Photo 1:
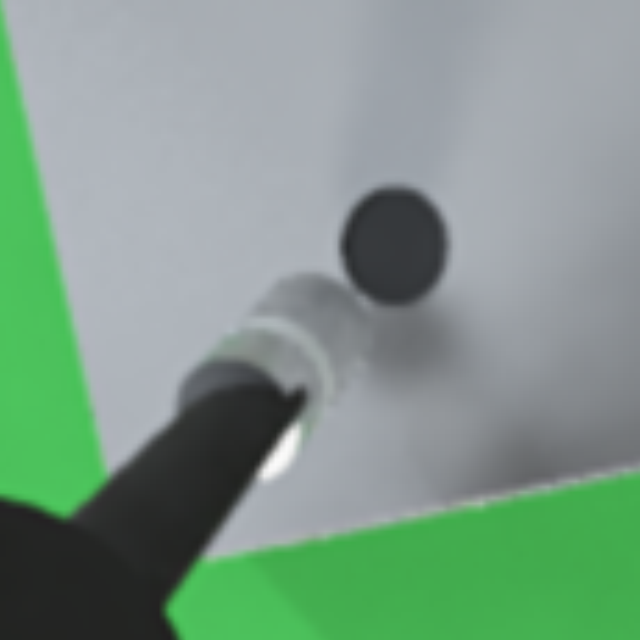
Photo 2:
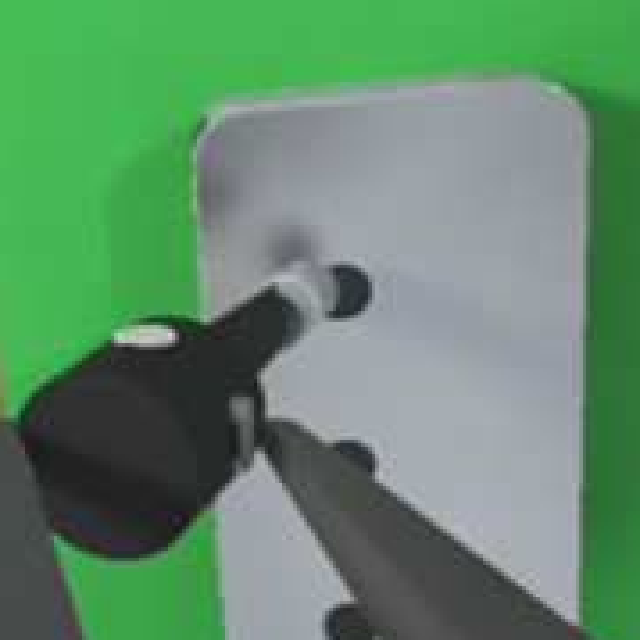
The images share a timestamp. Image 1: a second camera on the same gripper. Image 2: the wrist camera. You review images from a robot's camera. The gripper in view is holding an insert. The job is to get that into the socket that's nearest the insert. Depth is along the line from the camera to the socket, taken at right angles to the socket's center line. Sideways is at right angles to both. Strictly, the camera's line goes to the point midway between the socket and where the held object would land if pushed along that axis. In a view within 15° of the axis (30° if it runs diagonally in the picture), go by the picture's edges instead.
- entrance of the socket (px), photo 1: (394, 246)
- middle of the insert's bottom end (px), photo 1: (318, 327)
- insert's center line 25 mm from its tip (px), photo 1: (219, 439)
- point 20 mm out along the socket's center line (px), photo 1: (313, 231)
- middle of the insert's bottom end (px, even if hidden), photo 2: (307, 289)
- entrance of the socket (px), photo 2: (341, 292)
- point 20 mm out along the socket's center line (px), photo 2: (356, 326)
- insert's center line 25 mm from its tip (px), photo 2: (262, 328)
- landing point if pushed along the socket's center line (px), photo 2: (300, 270)
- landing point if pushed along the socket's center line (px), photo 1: (364, 331)
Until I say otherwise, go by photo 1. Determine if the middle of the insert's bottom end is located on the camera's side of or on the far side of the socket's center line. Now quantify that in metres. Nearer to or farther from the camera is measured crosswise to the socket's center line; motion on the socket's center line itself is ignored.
0.0021 m to the far side
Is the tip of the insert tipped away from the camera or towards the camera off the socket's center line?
away
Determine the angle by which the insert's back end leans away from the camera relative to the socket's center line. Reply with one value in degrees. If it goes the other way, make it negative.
-5
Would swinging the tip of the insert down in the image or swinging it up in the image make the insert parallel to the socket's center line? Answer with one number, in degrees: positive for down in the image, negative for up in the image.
21
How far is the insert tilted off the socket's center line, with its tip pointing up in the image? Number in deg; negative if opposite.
21
